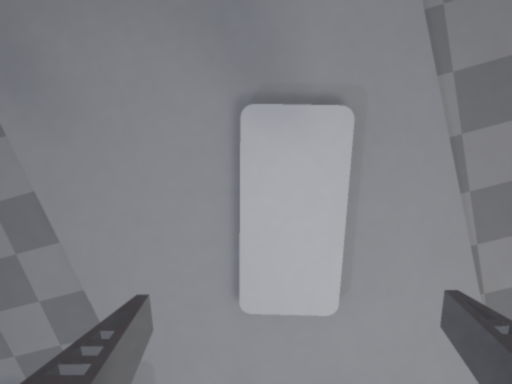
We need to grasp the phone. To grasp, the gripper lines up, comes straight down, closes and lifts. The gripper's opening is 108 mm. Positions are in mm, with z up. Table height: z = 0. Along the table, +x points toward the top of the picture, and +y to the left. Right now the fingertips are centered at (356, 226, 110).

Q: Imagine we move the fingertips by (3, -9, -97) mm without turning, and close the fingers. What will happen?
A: The fingers miss it, and close on air.
